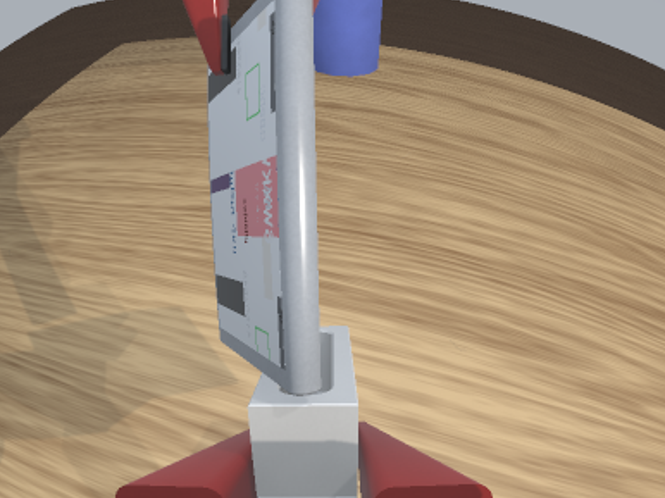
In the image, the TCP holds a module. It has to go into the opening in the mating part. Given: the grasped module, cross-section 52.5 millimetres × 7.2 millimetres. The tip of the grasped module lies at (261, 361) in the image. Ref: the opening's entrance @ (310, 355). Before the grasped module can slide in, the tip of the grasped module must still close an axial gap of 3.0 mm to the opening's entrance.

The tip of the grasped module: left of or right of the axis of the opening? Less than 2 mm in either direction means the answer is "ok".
left
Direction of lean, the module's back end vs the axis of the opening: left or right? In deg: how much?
0°
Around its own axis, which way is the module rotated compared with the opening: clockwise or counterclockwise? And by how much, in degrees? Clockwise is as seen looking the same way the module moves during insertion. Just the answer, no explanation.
counterclockwise, 30°
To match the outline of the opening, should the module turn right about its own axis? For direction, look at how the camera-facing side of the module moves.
no
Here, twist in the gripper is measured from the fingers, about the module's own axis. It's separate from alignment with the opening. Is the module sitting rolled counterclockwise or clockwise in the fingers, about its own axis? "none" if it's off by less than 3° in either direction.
counterclockwise
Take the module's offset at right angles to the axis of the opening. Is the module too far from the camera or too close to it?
Too close to the camera, by 13.2 mm.
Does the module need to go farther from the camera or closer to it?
Farther from the camera, by 13.2 mm.
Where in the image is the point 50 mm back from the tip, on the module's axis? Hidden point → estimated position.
(251, 154)
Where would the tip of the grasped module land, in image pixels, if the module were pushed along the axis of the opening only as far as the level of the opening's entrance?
(262, 373)
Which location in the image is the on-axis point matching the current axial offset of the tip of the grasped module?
(309, 344)
